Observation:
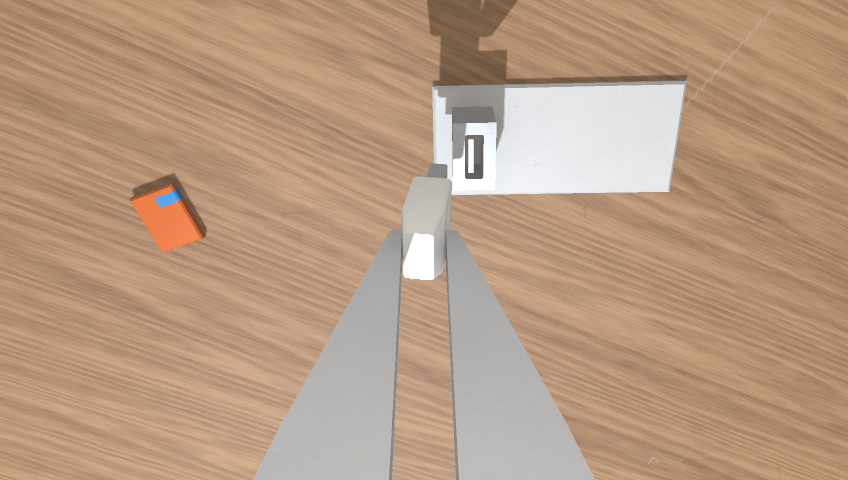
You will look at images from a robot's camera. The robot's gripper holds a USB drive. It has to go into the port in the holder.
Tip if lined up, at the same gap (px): (475, 166)
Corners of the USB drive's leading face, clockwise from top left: (430, 162), (447, 164), (446, 203), (430, 202)

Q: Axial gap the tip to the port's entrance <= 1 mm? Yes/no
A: No
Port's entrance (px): (474, 157)

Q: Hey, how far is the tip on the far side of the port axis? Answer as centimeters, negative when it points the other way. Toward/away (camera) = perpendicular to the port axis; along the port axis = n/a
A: 0.42

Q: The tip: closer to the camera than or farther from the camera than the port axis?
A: Farther

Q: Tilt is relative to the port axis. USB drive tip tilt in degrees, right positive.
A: 8
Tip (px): (438, 183)
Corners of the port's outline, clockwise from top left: (465, 135), (483, 134), (483, 178), (465, 179)

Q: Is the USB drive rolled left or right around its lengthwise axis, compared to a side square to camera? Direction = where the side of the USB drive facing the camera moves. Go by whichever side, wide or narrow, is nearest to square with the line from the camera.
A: Left

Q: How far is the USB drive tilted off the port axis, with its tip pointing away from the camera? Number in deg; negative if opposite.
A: -7

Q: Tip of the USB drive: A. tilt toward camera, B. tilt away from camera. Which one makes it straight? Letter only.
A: B
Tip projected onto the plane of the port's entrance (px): (438, 174)
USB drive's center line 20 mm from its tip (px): (427, 224)
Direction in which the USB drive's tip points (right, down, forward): [0.15, -0.56, 0.82]
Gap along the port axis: 0.72 cm
